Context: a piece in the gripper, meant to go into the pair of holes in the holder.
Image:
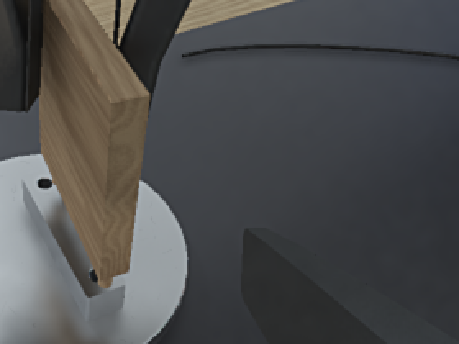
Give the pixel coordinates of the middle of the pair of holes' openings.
(69, 225)
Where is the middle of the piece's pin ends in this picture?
(80, 229)
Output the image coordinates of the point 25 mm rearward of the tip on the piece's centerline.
(81, 177)
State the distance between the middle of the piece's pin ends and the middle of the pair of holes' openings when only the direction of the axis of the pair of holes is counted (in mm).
4.5
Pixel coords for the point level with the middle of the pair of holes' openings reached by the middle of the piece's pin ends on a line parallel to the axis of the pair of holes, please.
(79, 237)
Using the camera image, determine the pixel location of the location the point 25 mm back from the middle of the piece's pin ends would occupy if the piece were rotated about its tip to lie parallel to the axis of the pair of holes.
(81, 175)
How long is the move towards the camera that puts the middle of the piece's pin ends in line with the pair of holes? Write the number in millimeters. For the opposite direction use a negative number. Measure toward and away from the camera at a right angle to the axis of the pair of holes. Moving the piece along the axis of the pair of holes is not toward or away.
-5.2
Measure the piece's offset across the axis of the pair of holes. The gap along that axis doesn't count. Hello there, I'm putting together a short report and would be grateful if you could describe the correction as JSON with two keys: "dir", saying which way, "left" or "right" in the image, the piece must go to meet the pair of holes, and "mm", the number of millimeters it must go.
{"dir": "left", "mm": 3.6}
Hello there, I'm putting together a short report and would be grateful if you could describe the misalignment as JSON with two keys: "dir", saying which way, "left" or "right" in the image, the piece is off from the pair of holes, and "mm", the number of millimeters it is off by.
{"dir": "right", "mm": 3.6}
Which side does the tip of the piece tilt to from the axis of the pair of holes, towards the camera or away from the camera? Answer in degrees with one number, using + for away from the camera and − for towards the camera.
2
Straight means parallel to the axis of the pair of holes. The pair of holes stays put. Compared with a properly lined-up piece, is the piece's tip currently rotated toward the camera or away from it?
The tip is rotated 2° away from the camera.
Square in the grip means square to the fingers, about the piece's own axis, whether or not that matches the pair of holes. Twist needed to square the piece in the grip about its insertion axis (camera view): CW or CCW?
CW
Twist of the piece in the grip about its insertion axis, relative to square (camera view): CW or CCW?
CCW
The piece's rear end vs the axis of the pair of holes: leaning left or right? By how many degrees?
0 degrees
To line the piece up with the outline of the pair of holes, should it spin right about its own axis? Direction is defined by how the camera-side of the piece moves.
yes
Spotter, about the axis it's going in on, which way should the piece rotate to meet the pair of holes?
Counterclockwise
